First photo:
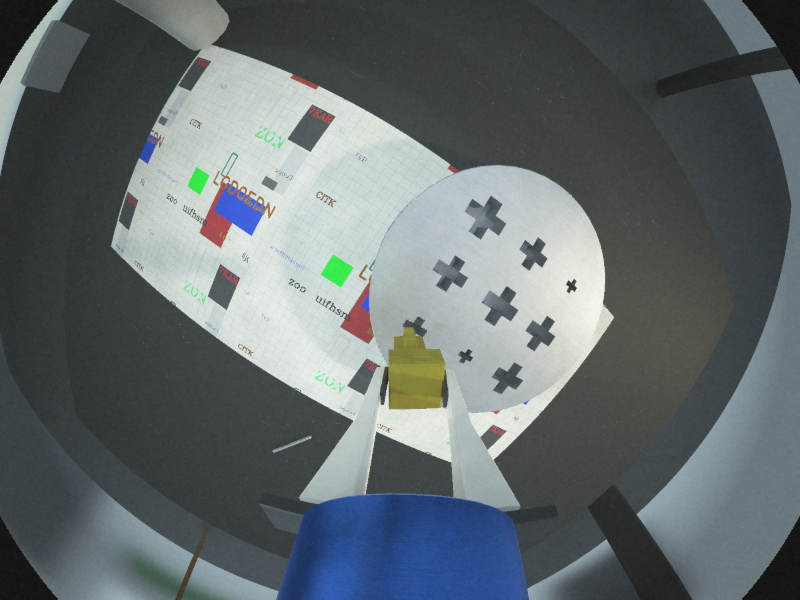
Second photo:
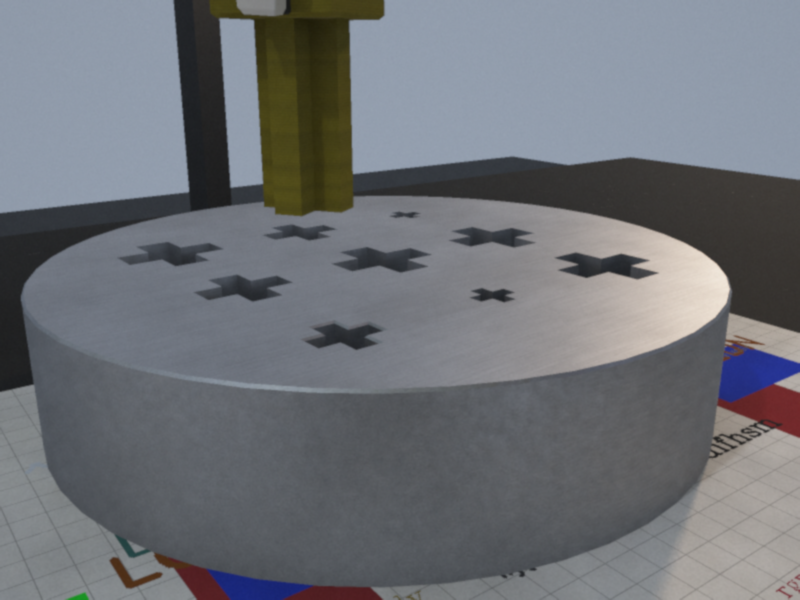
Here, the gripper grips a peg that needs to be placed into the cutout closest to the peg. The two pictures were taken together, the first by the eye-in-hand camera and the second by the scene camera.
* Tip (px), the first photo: (407, 340)
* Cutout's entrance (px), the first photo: (414, 328)
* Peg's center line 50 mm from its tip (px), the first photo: (414, 375)
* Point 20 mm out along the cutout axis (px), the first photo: (417, 337)
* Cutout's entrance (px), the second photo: (344, 334)
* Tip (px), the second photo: (308, 207)
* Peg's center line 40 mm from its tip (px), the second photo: (302, 38)
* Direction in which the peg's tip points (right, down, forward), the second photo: [0.00, 0.95, 0.31]
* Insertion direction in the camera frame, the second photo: [0.00, 0.95, 0.30]
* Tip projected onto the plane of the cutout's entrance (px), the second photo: (313, 343)
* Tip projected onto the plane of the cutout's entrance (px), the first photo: (404, 323)

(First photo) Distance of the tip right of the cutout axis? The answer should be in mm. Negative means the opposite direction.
-7.6

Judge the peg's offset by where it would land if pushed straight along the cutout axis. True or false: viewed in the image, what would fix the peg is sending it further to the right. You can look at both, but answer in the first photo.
True

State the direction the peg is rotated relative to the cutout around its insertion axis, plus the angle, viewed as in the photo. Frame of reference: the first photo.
counterclockwise, 30°

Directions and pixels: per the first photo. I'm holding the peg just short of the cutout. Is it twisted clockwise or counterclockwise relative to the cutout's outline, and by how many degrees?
Counterclockwise, 30 degrees.

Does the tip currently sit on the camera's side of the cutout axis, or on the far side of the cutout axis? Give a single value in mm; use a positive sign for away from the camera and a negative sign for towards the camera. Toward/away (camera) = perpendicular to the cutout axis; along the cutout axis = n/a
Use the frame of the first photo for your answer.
-6.9
